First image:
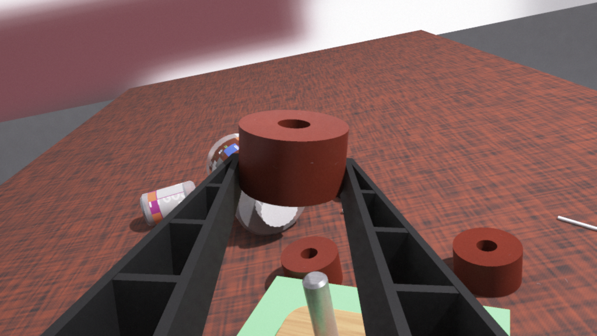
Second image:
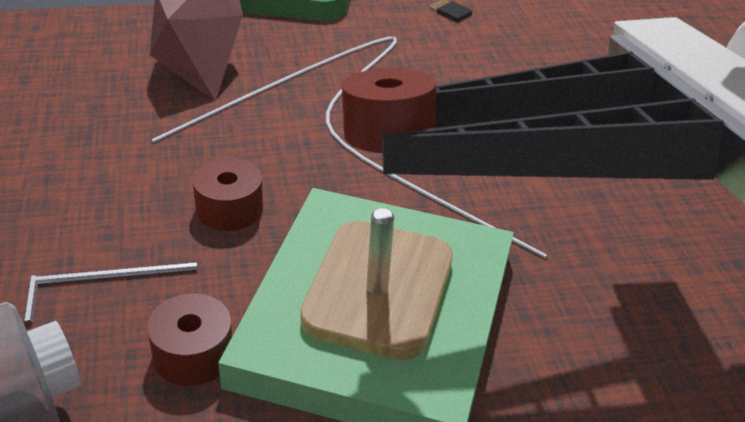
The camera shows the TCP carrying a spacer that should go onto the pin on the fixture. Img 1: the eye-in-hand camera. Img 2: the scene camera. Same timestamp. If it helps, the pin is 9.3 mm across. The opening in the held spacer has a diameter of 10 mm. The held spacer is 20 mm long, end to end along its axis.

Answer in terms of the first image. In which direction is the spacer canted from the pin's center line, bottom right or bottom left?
Left
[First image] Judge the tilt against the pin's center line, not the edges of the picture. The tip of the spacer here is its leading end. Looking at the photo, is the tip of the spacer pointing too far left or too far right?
It's pointing too far left.
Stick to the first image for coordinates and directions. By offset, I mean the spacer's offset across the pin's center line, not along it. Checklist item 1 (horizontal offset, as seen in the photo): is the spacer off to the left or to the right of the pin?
Left
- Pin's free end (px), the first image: x=314, y=277
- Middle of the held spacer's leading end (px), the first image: x=291, y=183
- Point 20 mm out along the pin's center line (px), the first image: x=304, y=231
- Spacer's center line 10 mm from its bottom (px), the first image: x=292, y=154
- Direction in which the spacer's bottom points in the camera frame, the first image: [-0.05, 0.93, 0.38]
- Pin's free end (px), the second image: x=382, y=214
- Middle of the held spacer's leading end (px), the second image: x=389, y=135
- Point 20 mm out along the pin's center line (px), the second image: x=385, y=174
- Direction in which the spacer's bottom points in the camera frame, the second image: [0.03, 0.88, 0.47]
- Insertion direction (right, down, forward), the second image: [-0.05, 0.76, 0.65]
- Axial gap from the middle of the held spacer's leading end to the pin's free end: 39 mm
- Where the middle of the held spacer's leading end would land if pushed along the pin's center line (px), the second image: x=383, y=215
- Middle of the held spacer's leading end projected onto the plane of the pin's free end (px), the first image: x=312, y=278
